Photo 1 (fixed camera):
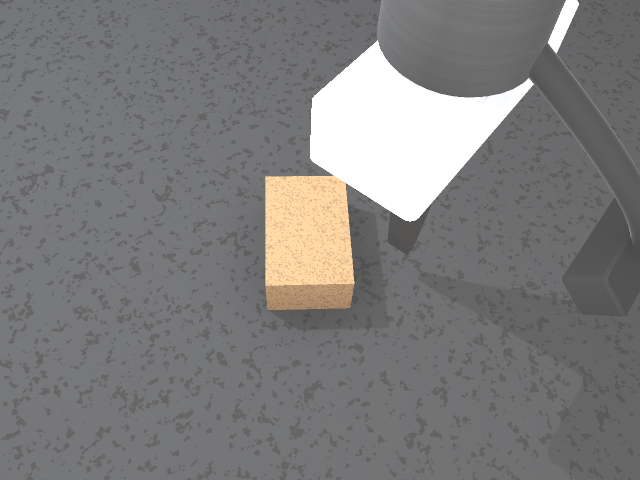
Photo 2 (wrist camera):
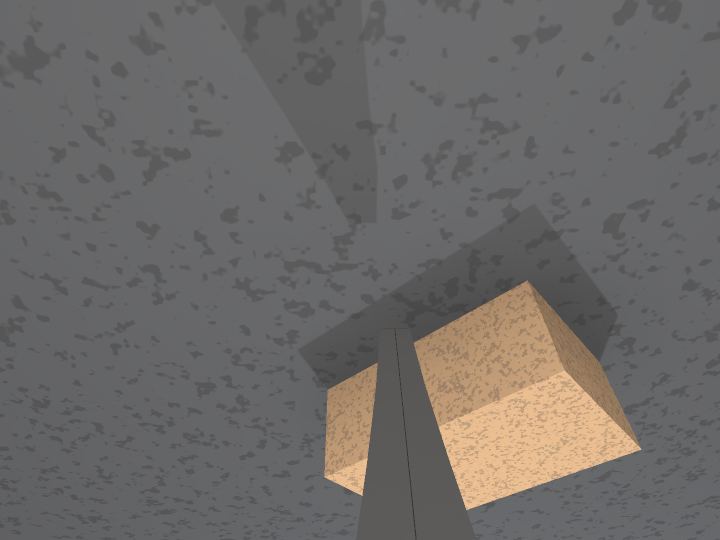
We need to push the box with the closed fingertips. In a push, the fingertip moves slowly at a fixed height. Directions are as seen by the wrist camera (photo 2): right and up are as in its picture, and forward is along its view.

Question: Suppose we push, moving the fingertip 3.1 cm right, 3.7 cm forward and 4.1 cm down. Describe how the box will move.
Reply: It slides along with almost no turn.
